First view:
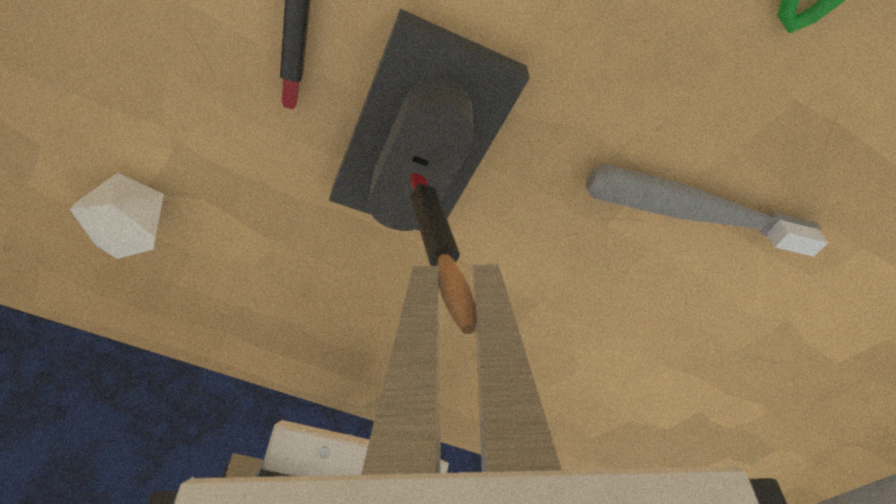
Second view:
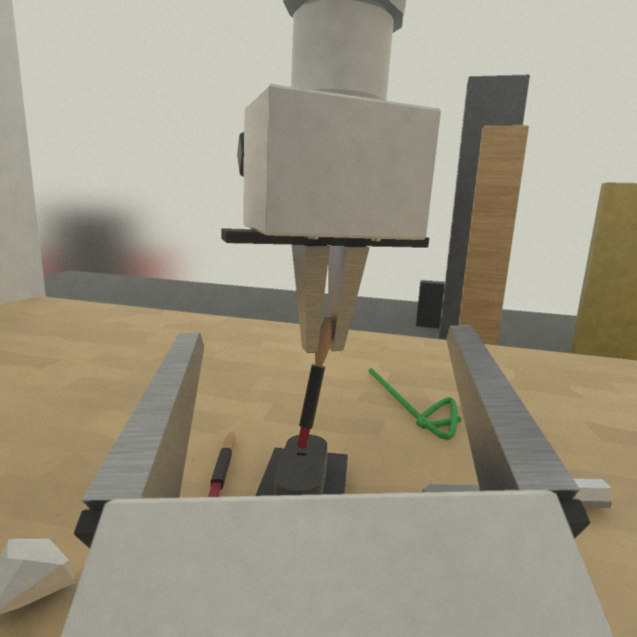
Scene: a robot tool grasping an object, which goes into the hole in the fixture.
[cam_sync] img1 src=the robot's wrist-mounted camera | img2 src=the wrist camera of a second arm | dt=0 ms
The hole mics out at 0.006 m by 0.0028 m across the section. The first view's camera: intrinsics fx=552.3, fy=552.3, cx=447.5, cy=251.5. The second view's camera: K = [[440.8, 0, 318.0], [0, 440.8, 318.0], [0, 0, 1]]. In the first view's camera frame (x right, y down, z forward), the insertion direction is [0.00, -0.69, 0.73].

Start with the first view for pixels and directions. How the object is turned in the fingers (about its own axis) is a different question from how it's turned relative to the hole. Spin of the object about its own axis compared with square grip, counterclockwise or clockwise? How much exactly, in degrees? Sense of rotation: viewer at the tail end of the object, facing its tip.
clockwise, 30°

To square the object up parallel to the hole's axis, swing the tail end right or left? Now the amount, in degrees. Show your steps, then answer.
Tip at (417, 175)
50 mm back along its center line: (444, 258)
If it were straight, that would be at (409, 275)
The difference has a component of 33.3 px right
At about 3.41 px/mm, that's 33.3 / 3.41 = 9.8 mm
Its tail end leans asin(9.8 / 50) = 11° that way, so its tip points left
So: left, 11°

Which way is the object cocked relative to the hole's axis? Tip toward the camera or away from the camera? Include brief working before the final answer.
Tip at (417, 175)
50 mm back along its center line: (444, 258)
If it were straight, that would be at (409, 275)
The difference has a component of 15.6 px toward the camera
At about 2.41 px/mm, that's 15.6 / 2.41 = 6.5 mm
Its tail end leans asin(6.5 / 50) = 7° that way, so its tip points away from the camera
So: away

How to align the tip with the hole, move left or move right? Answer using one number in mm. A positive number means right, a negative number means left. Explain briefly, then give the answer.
Tip at (417, 175), hole at (420, 161)
Gap along the axis ≈ 5.7 mm
Pushed straight in, it lands at (417, 166)
Its miss has a component of 2.3 px left
Scale that way ≈ 2.73 px/mm
Offset = 2.3 / 2.73 = 0.8 mm
So: 0.8

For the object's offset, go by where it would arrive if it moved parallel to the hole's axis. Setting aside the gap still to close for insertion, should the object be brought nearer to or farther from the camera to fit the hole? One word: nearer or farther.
nearer

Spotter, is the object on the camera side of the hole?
No

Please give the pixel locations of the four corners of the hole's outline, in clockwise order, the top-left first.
(414, 155), (429, 161), (426, 166), (411, 161)

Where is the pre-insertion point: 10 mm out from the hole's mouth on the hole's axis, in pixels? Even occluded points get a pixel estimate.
(419, 177)

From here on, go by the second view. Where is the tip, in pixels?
(301, 447)

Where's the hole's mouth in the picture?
(301, 454)

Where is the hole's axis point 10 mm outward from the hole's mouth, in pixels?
(302, 439)

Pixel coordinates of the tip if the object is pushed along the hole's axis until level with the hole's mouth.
(301, 456)
